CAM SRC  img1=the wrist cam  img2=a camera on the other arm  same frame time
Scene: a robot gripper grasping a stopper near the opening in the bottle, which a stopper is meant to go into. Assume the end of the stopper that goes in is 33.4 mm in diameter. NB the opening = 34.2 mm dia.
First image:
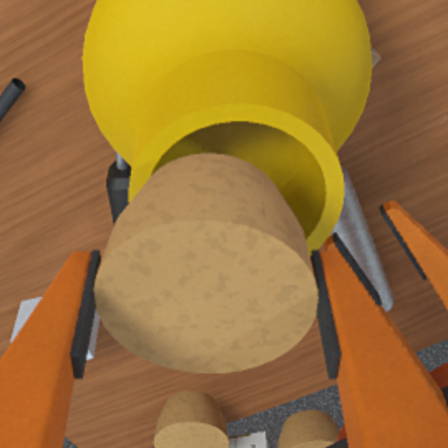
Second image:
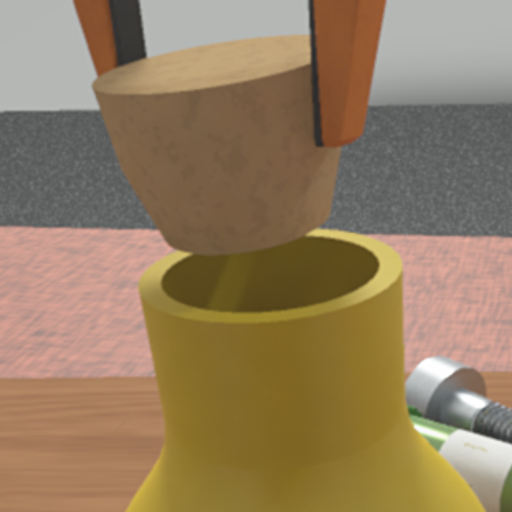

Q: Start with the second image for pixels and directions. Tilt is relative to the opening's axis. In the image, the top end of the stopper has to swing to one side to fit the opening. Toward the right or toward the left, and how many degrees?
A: Toward the right, 4°
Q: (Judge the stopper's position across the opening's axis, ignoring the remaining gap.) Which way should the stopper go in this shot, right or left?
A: It should go right.
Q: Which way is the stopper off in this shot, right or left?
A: It's off to the left.
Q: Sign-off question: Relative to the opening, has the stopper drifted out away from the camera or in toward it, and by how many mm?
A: Out away from the camera, 5 mm
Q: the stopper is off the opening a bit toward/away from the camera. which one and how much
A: away, 5 mm
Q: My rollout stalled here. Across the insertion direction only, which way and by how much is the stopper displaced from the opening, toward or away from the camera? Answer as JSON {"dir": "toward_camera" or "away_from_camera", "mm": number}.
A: {"dir": "away_from_camera", "mm": 5}
